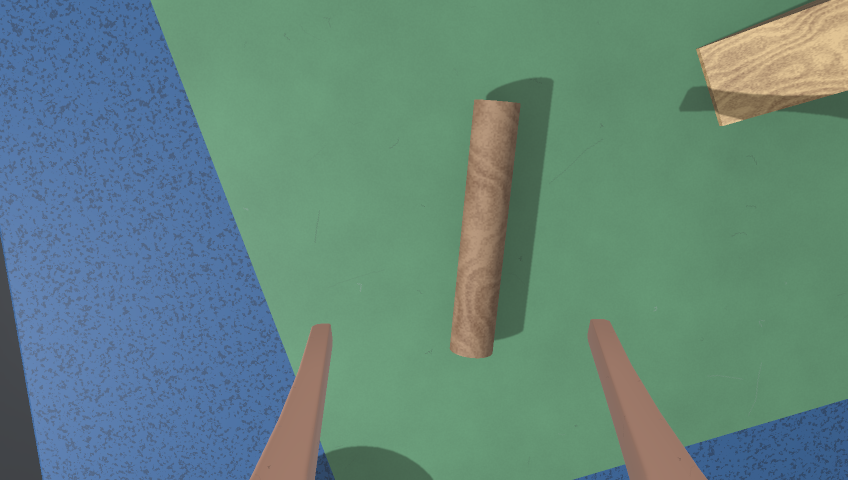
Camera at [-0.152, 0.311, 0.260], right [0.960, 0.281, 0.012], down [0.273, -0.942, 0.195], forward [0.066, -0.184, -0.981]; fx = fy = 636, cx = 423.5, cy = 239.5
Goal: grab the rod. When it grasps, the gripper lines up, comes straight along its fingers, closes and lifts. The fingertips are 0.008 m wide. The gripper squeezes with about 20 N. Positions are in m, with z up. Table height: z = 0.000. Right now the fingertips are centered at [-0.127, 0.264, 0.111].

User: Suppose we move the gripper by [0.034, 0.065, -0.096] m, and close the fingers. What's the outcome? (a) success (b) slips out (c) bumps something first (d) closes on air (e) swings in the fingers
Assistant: c

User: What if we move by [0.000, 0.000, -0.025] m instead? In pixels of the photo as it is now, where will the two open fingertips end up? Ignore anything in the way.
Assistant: [342, 302] and [564, 298]

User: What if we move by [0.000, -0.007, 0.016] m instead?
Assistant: [314, 385] and [598, 380]

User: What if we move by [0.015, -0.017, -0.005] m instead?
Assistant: [372, 400] and [615, 395]

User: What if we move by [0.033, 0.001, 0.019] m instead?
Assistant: [466, 396] and [752, 391]

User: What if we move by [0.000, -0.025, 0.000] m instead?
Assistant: [306, 423] and [556, 418]

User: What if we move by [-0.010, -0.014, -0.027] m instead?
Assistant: [297, 335] and [514, 332]

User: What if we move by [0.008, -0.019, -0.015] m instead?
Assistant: [350, 386] and [579, 382]
